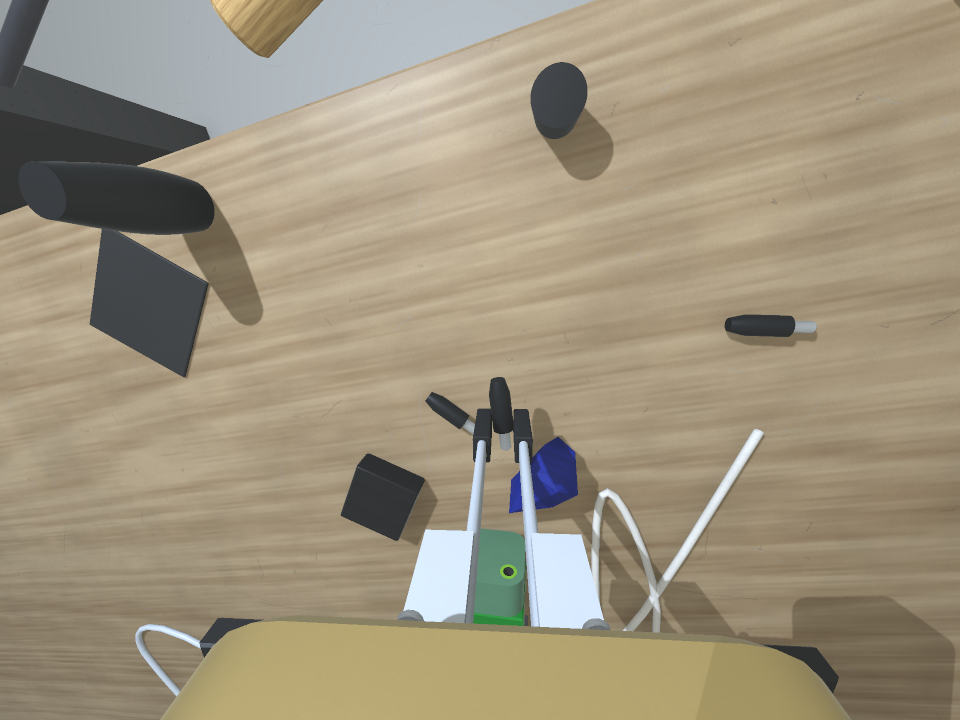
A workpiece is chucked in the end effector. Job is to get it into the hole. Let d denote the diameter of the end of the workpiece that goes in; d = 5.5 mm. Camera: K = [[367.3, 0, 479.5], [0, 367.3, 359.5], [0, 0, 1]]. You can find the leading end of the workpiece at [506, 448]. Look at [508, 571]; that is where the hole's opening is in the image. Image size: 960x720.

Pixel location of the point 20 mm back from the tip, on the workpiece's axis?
[501, 412]
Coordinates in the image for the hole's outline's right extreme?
[513, 571]
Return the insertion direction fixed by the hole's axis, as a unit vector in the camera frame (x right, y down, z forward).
[0.02, 0.95, 0.31]
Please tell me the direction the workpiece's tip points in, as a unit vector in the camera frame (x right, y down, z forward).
[0.13, 0.95, 0.29]
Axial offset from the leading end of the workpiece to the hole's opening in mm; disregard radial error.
76.5 mm
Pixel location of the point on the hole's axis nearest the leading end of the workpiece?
[509, 451]
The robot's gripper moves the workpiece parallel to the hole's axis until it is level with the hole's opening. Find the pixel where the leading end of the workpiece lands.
[505, 567]
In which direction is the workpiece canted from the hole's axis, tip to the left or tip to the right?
Right
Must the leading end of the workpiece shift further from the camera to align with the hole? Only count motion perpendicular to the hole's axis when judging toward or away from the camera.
No
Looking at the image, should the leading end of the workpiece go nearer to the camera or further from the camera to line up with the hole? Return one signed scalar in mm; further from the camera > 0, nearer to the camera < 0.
-2.2
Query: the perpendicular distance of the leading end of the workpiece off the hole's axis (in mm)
2.9
